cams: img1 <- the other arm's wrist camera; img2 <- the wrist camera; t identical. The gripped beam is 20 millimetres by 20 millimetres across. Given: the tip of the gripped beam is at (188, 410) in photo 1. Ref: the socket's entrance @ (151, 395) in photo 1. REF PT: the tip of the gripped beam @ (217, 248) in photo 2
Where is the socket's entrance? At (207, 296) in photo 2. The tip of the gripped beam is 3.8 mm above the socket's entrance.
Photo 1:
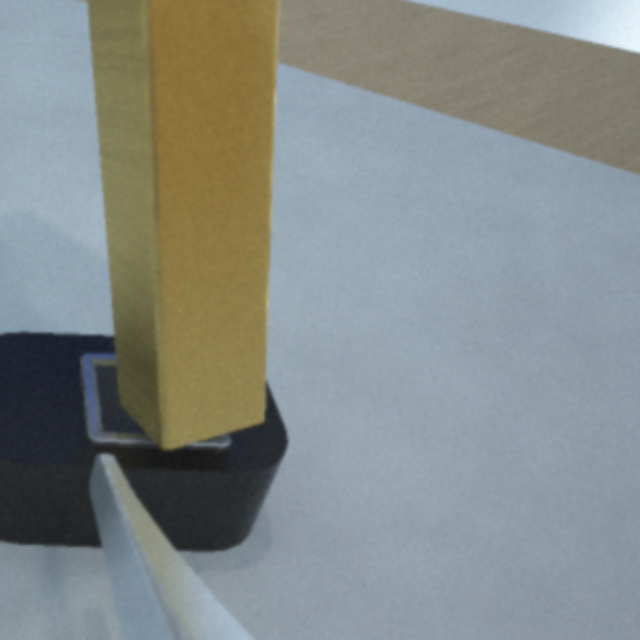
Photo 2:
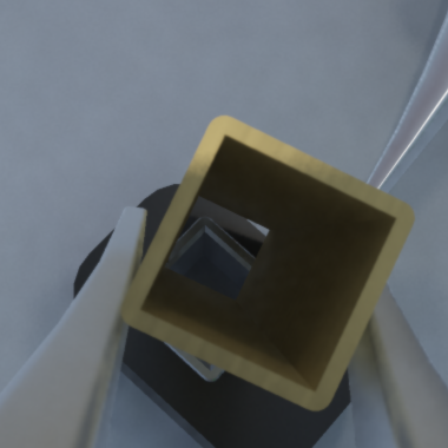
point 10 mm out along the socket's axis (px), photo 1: (160, 355)
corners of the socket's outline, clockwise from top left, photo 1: (95, 361), (194, 365), (214, 433), (103, 429)
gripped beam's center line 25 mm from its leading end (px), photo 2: (221, 249)
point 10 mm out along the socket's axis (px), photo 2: (208, 285)
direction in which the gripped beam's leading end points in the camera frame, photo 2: [-0.10, 0.04, 0.99]
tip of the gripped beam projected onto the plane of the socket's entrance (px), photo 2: (216, 252)
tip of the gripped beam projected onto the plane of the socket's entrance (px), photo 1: (184, 425)
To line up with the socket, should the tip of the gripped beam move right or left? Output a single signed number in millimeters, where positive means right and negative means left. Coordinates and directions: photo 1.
-7.5
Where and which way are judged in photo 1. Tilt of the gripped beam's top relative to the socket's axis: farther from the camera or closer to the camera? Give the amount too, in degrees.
8° farther
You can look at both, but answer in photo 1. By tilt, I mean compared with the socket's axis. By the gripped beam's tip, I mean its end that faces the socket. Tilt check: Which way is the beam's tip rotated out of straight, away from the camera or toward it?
The tip is rotated 8° toward the camera.
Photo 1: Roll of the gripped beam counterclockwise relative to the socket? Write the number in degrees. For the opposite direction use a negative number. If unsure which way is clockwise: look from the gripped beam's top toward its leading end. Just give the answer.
17
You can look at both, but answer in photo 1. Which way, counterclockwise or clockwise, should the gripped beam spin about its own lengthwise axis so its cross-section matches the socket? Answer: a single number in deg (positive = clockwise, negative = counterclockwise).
17
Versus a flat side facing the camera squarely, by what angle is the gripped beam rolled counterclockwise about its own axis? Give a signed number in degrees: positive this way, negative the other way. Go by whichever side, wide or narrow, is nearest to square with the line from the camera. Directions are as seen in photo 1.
27
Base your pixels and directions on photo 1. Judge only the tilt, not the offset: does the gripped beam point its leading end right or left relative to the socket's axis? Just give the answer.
right
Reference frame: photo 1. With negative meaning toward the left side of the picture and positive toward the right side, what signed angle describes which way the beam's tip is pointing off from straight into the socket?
+14°
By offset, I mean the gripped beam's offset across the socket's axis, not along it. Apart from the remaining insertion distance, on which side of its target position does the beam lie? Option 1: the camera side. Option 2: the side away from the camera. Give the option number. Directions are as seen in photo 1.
1
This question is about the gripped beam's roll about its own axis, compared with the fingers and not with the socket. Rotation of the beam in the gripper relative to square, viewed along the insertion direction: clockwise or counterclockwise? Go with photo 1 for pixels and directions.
Clockwise
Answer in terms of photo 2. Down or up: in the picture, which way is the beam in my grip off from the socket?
up
